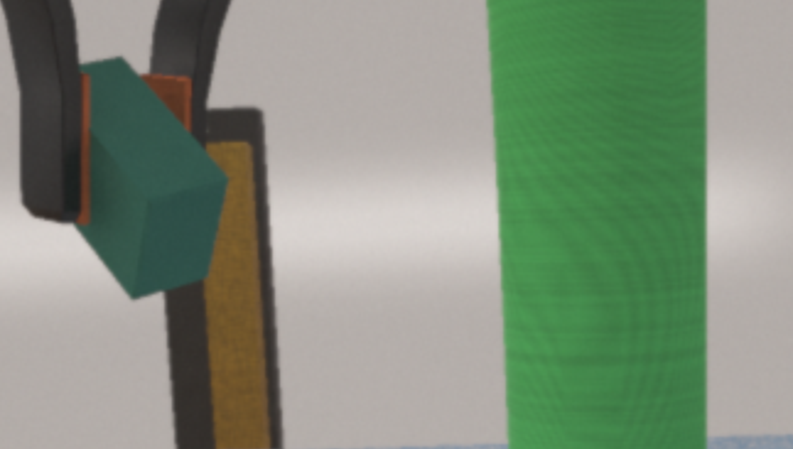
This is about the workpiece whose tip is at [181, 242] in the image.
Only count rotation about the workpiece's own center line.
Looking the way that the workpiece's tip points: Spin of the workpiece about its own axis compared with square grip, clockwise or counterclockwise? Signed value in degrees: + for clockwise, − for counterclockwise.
15
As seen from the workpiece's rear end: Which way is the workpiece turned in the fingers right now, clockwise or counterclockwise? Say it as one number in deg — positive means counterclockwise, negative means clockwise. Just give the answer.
-15
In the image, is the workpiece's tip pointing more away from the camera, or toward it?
Toward
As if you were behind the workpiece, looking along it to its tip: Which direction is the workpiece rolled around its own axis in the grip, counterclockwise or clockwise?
Clockwise
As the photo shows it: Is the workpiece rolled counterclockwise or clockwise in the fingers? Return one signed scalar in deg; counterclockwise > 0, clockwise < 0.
15
